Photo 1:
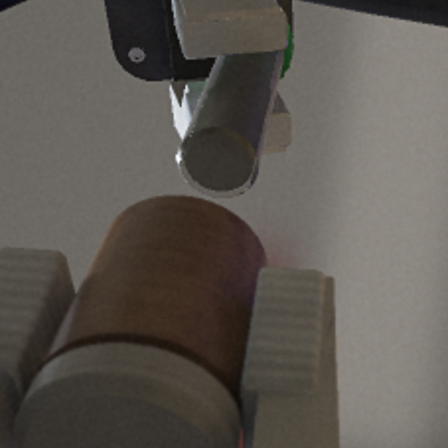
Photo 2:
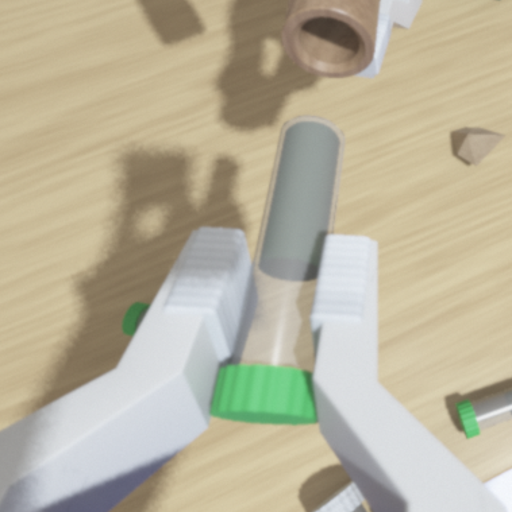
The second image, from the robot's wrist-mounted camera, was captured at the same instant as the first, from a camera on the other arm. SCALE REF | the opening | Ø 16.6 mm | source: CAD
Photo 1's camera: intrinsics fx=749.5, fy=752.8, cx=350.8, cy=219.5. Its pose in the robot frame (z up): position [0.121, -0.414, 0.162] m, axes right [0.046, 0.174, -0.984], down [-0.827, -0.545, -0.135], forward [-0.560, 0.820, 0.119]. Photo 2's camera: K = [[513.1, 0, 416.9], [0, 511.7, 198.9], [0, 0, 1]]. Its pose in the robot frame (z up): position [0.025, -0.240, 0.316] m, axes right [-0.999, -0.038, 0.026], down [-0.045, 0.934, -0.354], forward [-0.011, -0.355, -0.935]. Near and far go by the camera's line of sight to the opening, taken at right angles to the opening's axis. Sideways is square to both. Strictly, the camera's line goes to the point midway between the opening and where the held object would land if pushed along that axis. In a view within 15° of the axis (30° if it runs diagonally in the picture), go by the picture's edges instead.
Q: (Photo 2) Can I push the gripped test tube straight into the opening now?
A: Yes. It's lined up and straight, so guide it straight in.
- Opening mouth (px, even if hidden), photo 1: [186, 263]
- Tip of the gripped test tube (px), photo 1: [217, 166]
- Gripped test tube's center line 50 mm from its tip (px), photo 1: [250, 63]
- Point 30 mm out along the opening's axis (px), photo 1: [217, 165]
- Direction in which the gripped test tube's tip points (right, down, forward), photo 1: [-0.01, 0.56, -0.83]
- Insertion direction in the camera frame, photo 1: [-0.01, 0.56, -0.83]
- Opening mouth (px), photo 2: [328, 46]
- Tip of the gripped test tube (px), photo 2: [313, 133]
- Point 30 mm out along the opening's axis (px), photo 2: [313, 134]
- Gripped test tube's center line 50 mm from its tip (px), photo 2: [278, 340]
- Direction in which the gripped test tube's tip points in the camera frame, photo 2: [0.03, -0.86, 0.50]
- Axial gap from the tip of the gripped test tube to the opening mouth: 30 mm
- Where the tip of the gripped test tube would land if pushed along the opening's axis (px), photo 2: [328, 46]
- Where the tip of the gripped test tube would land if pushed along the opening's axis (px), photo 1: [186, 263]
